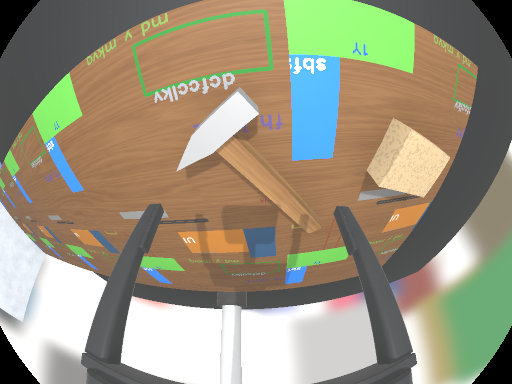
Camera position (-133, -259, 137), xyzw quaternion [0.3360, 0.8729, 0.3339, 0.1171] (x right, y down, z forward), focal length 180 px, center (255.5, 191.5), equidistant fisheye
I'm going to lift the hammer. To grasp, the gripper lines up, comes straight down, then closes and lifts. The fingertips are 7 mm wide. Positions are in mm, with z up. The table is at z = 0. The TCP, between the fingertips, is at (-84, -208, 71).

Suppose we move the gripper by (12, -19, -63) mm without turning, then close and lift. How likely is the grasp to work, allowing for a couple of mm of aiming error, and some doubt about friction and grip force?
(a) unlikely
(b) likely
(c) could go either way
b

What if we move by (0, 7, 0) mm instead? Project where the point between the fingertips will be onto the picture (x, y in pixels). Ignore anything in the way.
(257, 216)

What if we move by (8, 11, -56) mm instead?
(251, 170)

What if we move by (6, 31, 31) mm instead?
(278, 281)

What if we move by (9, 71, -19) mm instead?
(297, 238)

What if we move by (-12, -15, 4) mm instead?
(246, 187)

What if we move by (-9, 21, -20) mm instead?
(280, 196)

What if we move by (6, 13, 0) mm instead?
(256, 224)

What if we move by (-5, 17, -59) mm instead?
(268, 164)
